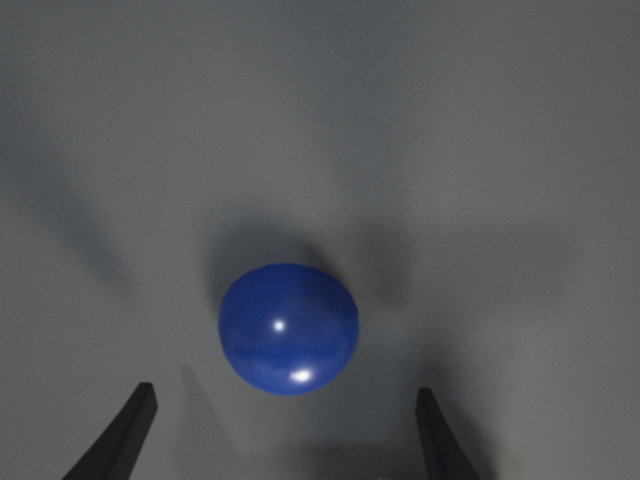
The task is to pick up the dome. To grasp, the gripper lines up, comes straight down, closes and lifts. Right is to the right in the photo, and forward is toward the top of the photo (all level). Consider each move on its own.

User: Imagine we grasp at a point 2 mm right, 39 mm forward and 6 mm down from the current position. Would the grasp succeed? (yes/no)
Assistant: no

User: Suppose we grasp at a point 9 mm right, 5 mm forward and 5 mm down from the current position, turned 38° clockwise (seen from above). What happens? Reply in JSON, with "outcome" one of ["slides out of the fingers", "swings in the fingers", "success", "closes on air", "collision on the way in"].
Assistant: {"outcome": "slides out of the fingers"}

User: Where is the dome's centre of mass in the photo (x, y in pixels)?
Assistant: (287, 339)
